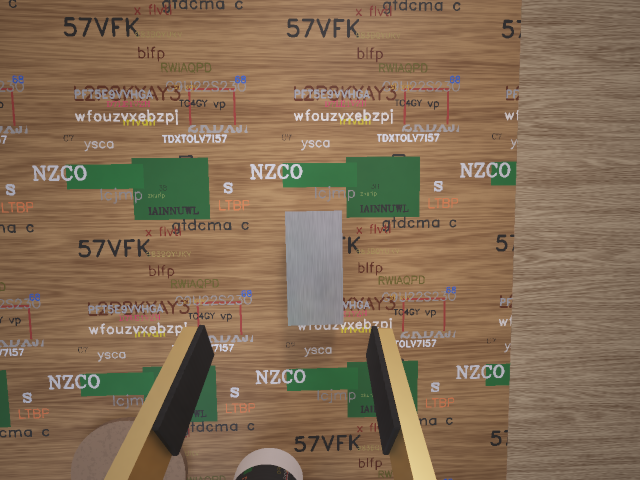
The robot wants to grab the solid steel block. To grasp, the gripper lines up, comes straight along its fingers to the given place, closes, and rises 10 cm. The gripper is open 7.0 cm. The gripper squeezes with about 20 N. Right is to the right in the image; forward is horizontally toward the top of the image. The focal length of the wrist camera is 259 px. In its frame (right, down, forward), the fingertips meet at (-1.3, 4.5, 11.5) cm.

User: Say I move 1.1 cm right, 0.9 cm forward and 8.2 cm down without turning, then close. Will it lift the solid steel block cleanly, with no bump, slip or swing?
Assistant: Yes

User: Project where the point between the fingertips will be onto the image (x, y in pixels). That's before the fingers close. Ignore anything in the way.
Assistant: (314, 280)
